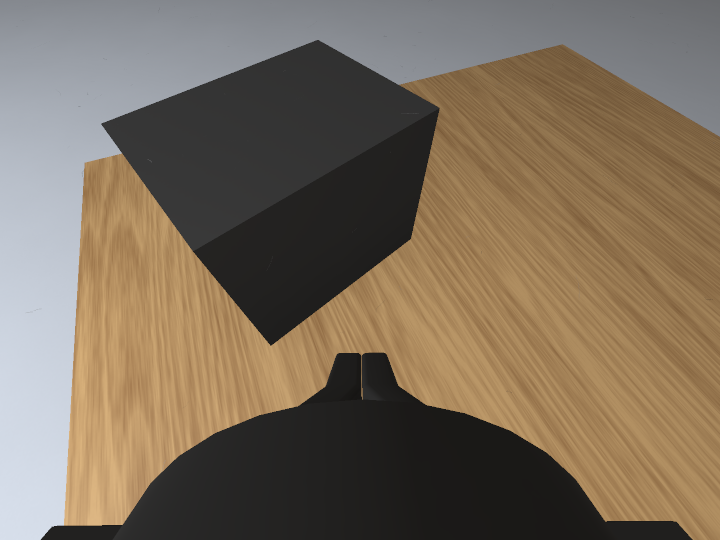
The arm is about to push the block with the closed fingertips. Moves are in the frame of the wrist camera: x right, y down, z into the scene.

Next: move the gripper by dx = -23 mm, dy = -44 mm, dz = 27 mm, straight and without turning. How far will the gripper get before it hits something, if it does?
About 28 mm

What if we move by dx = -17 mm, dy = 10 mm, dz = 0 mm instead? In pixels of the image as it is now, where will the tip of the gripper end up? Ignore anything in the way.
(311, 411)

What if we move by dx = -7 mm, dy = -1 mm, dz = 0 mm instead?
(341, 380)
